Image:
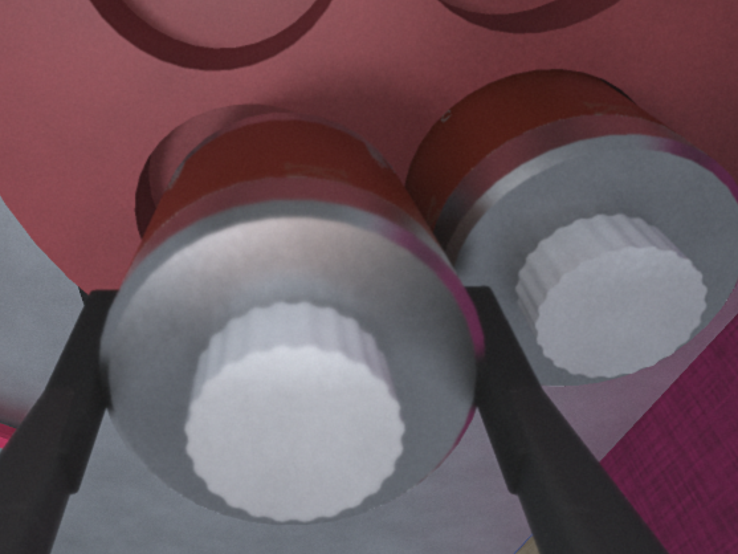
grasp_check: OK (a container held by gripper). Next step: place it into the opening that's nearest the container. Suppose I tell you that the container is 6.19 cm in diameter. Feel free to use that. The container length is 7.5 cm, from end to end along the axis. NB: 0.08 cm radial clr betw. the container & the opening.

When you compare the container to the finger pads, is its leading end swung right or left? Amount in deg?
Left, 1 degree

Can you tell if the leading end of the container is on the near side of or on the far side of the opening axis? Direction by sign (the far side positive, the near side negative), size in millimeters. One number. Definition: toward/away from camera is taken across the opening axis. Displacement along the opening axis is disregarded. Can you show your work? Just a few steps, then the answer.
Leading end at [283, 234], opening at [252, 217]
Gap along the axis ≈ 14.3 mm
Pushed straight in, it lands at [283, 207]
Its miss has a component of 10.9 px to the near side
Scale that way ≈ 3.28 px/mm
Offset = 10.9 / 3.28 = 3.3 mm
=> -3.3

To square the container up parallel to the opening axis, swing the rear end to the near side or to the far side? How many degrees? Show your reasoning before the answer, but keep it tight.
Leading end at [283, 234]
50 mm back along its center line: [289, 343]
If it were straight, that would be at [284, 373]
The difference has a component of 28.3 px to the near side
At about 4.29 px/mm, that's 28.3 / 4.29 = 6.6 mm
Its rear end leans asin(6.6 / 50) = 8° that way, so its leading end points to the far side
=> Far side, 8 degrees

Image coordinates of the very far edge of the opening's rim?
[249, 311]

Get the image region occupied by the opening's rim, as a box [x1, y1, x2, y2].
[135, 104, 370, 312]

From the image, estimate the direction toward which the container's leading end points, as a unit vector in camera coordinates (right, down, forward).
[0.01, -0.38, 0.92]

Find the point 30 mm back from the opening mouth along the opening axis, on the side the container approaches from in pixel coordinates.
[247, 280]

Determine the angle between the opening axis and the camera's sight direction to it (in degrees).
29 degrees

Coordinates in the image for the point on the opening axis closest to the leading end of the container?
[250, 244]

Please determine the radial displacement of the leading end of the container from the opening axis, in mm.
8.9 mm
